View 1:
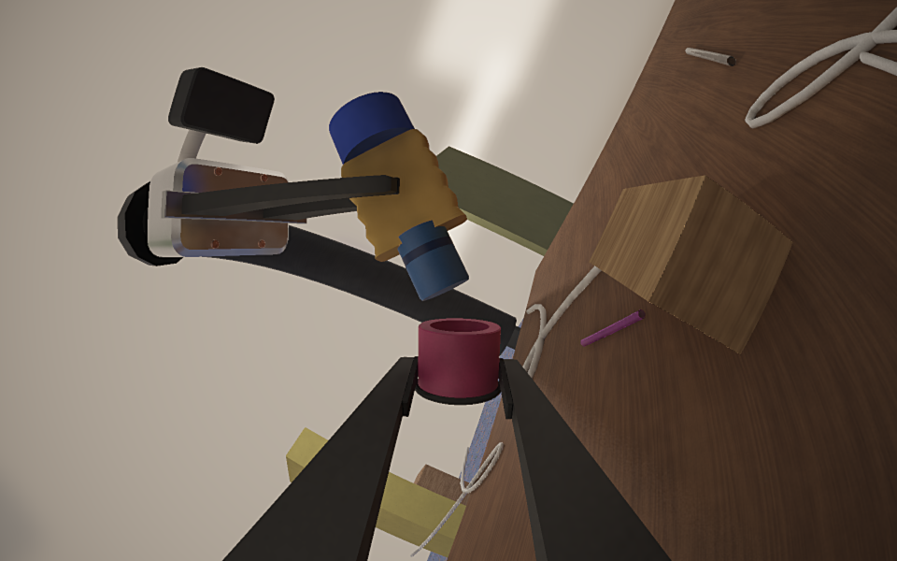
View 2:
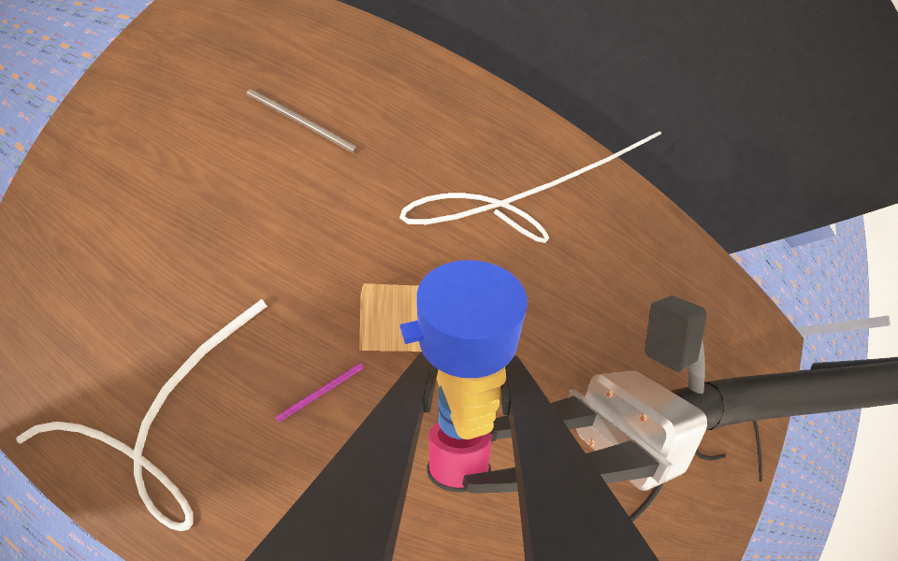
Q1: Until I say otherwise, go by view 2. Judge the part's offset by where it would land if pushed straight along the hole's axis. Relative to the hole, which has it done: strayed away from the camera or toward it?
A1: toward

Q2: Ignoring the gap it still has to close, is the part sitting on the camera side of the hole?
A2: Yes

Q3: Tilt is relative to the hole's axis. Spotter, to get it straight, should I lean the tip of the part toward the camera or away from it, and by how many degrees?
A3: Toward the camera, 28°

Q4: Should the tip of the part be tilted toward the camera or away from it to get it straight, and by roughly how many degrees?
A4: Toward the camera, 28°

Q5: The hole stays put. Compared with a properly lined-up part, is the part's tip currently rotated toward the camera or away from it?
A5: The tip is rotated 28° away from the camera.

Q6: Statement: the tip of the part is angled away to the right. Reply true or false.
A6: false
